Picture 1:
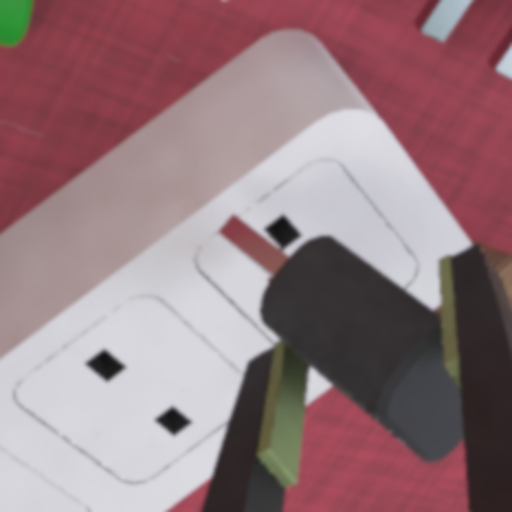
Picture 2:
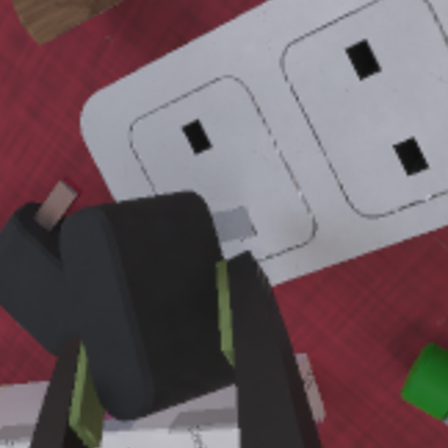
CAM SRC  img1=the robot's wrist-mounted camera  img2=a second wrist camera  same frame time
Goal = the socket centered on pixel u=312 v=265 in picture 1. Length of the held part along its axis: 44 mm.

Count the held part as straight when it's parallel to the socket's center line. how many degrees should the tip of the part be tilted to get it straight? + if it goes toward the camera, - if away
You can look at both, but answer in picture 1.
-15.8°

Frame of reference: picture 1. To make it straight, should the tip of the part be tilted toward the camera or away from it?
The tip should be tilted 15.8° away from the camera.

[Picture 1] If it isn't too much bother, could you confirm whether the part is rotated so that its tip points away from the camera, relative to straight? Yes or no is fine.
No

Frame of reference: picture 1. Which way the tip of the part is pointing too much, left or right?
It points too much to the left.

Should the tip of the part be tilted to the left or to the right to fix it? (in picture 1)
The tip should be tilted to the right.

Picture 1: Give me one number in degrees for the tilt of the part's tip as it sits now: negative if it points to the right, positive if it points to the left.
+20.5°

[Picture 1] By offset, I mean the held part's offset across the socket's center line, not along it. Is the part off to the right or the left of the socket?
It's off to the left.

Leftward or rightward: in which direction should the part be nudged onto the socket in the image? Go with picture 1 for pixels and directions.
Rightward

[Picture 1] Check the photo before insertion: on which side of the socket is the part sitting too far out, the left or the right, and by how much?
The left, 8.2 mm

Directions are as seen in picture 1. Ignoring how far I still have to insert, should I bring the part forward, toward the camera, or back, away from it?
I should bring it back.

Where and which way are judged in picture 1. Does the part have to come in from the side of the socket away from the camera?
No

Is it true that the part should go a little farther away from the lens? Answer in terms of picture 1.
Yes
